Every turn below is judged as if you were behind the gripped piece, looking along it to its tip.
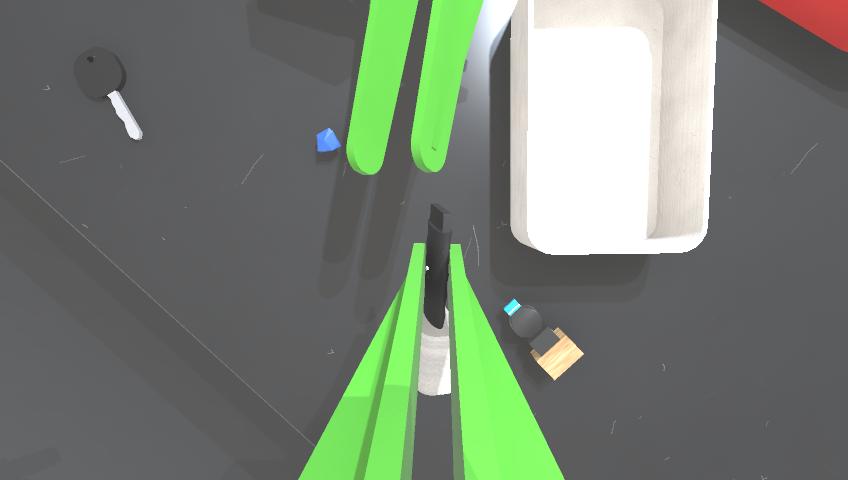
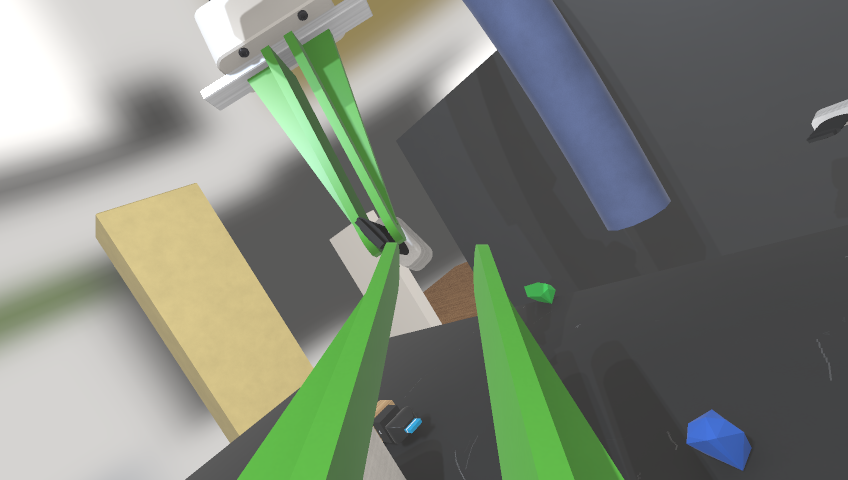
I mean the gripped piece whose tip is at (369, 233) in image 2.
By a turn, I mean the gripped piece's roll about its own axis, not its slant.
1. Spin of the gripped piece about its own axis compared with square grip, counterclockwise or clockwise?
clockwise
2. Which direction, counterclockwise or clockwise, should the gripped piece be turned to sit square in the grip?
counterclockwise
